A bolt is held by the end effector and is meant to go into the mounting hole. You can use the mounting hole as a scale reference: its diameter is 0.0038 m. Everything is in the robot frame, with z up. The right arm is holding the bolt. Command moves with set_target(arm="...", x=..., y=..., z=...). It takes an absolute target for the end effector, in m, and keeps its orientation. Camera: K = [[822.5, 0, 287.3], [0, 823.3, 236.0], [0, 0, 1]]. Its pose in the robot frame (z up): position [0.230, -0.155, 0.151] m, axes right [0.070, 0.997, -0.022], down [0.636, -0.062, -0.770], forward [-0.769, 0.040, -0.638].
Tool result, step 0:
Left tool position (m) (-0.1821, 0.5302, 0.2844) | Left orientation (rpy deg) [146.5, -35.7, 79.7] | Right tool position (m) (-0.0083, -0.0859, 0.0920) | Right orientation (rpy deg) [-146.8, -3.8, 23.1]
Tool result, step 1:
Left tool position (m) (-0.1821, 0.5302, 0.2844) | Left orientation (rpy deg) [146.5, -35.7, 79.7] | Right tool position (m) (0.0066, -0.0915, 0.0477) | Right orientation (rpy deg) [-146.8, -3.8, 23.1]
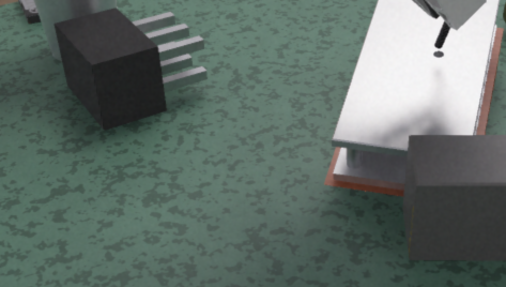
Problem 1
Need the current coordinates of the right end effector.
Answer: (0.0066, -0.0915, 0.0477)
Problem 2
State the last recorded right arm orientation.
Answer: [-146.8, -3.8, 23.1]
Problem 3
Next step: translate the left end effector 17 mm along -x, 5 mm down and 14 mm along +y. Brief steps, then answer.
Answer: Now at (-0.1821, 0.5302, 0.2844)
Move by (-0.0170, 0.0140, -0.0050)
x: -0.1821 - 0.0170 = -0.1991
y: 0.5302 + 0.0140 = 0.5442
z: 0.2844 - 0.0050 = 0.2794
Answer: set_target(arm="left", x=-0.1991, y=0.5442, z=0.2794)
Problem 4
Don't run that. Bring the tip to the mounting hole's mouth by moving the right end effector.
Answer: set_target(arm="right", x=0.0036, y=-0.0903, z=0.0432)
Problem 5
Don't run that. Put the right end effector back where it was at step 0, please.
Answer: set_target(arm="right", x=-0.0083, y=-0.0859, z=0.0920)
